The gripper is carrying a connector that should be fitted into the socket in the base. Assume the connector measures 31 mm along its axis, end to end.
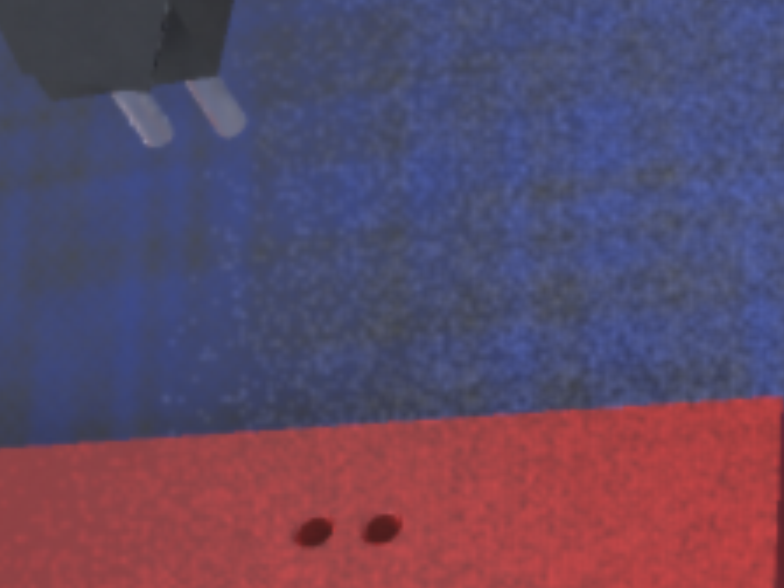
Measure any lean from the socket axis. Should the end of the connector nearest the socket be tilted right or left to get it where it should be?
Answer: left

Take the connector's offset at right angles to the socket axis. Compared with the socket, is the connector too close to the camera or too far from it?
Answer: Too far

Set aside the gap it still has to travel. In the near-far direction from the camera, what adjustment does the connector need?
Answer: Move it nearer the camera.

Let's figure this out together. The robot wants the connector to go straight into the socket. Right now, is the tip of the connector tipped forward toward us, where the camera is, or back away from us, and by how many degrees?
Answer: Back away from us, 7 degrees.

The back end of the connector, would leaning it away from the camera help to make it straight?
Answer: Yes

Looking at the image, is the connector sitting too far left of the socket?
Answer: No

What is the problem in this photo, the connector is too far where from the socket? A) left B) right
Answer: B

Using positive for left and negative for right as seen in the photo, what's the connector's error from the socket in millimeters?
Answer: -3.5 mm
